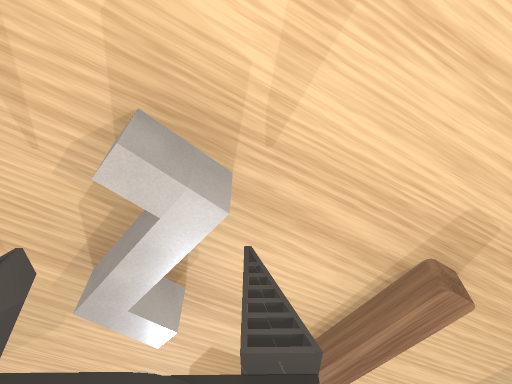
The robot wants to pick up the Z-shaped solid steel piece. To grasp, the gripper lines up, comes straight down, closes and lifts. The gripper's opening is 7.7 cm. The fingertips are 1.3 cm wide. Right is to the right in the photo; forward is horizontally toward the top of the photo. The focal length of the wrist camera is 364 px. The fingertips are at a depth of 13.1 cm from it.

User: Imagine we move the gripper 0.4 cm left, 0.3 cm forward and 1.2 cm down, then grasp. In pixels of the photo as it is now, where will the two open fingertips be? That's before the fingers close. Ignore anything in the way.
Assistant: [33, 233] and [235, 231]

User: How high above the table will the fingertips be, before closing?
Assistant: 1.2 cm

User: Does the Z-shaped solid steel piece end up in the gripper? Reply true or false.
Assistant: true
